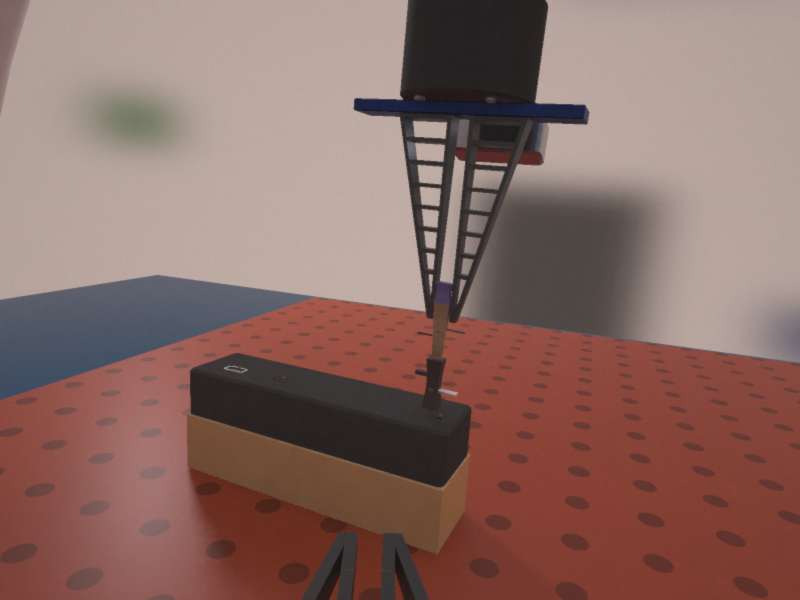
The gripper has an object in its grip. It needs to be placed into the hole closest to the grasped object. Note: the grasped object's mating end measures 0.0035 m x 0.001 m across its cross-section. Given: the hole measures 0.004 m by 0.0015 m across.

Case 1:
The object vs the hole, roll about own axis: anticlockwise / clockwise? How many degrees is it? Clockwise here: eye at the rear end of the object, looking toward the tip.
Can't tell exactly from this view: somewhere between 11 deg clockwise and 60 deg anticlockwise. A closer look or another angle would help.
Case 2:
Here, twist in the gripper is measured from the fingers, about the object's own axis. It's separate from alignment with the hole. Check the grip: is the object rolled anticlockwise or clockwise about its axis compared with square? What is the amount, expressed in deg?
Unclear from this view: somewhere between 15 deg clockwise and 56 deg anticlockwise. I'd look again from closer, or from another side.
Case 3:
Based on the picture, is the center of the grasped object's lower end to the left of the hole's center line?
Yes
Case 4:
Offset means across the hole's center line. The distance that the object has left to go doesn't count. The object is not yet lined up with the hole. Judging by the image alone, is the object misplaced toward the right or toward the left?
Toward the left
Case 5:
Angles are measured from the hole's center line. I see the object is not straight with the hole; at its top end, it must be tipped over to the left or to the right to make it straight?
It must be tipped to the left.
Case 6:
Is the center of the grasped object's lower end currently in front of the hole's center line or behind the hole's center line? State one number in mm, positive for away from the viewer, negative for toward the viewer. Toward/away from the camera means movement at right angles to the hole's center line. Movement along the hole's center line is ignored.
1.0
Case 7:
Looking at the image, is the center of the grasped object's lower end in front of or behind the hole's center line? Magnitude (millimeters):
1.0 mm behind
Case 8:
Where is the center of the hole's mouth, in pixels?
(438, 418)
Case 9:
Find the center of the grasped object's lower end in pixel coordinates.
(430, 416)
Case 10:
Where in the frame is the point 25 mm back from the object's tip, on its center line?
(435, 372)
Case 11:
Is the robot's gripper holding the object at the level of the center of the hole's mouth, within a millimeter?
Yes
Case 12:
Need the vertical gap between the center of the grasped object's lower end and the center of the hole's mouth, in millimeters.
0.2
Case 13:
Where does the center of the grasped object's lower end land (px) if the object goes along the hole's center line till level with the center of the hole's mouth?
(430, 416)
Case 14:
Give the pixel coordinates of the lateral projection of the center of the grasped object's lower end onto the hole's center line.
(438, 417)
